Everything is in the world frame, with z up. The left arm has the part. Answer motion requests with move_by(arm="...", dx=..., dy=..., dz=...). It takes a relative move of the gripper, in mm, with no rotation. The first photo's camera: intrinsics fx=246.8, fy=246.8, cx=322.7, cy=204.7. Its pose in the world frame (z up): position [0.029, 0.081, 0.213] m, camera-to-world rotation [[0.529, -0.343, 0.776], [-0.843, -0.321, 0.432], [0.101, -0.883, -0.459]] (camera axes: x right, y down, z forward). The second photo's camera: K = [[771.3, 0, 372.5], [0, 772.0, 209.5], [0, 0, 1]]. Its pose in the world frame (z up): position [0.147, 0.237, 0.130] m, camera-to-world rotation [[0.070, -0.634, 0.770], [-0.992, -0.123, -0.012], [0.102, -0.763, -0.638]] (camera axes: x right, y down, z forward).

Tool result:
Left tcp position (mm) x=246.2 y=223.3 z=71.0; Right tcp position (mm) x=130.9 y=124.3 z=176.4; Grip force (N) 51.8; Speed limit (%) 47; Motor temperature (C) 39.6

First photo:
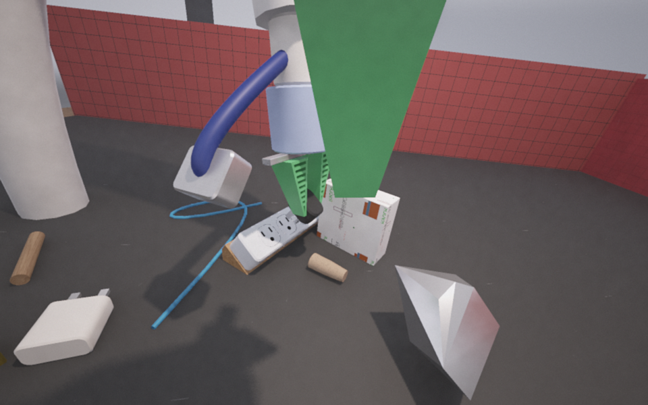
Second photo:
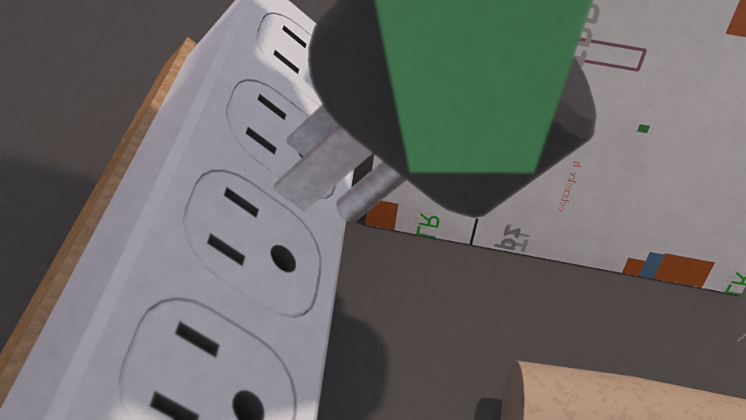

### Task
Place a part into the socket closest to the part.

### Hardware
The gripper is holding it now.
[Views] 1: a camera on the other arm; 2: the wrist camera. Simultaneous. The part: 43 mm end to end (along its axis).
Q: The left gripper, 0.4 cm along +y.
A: move_by(arm="left", dx=0.0, dy=4.0, dz=0.0)
